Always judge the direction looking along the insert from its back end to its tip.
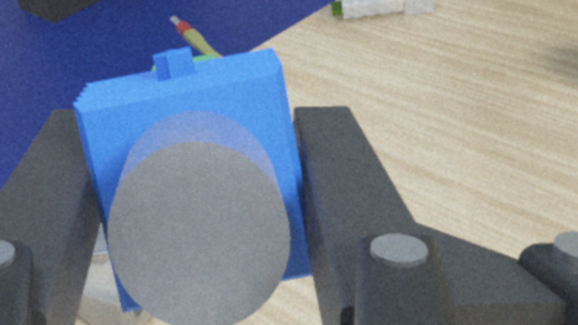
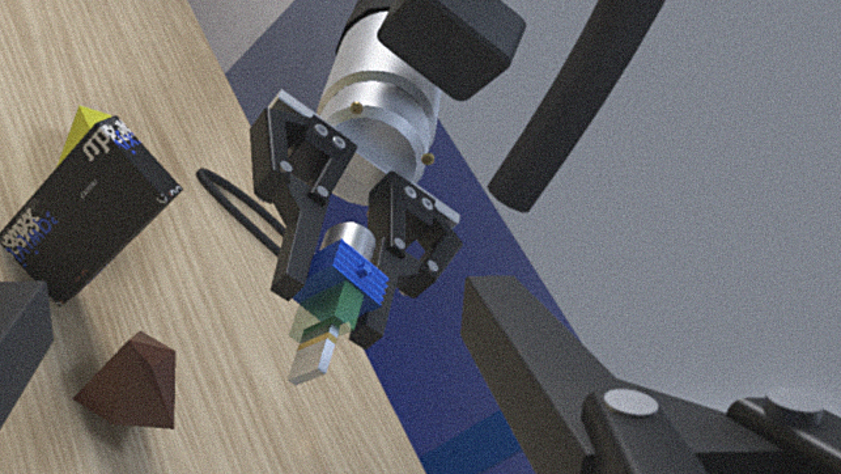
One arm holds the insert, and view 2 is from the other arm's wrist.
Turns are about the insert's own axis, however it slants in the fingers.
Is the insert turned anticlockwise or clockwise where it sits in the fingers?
anticlockwise

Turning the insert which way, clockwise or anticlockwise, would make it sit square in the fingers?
clockwise
